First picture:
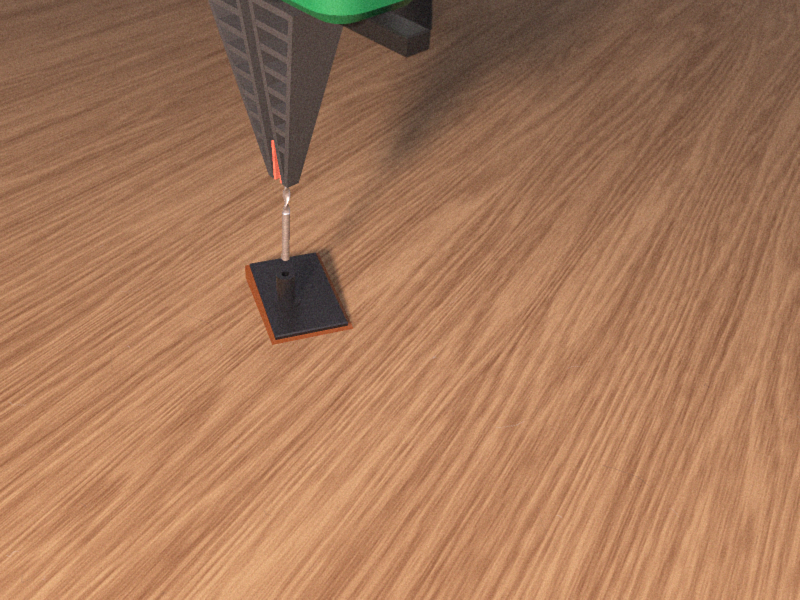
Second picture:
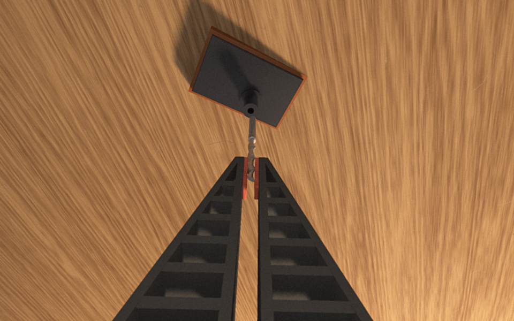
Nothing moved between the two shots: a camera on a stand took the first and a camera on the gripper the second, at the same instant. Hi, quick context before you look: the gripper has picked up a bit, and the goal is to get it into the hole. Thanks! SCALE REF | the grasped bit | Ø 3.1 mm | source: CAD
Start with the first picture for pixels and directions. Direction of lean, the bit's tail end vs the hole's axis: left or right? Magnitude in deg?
right, 3 degrees

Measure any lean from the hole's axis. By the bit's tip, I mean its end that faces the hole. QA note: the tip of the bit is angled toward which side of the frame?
Left

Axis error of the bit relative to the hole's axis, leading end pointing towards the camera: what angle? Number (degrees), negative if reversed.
2

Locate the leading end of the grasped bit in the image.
(285, 259)

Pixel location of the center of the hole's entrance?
(285, 273)

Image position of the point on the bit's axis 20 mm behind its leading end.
(286, 217)

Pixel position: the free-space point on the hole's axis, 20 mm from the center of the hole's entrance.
(283, 234)

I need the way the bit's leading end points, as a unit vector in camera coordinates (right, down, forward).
[-0.10, 0.78, 0.62]

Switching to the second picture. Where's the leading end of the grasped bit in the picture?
(252, 119)

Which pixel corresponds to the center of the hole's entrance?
(250, 110)

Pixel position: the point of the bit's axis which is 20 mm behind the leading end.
(252, 137)

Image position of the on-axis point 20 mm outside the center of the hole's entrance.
(249, 129)

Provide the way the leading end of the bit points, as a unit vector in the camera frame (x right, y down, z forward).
[0.00, -0.51, 0.86]

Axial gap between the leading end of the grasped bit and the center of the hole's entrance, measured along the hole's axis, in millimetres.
8 mm

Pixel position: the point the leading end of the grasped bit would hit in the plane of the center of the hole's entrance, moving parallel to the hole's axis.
(253, 111)

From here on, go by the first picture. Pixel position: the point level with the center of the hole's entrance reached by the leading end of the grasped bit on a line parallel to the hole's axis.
(286, 275)
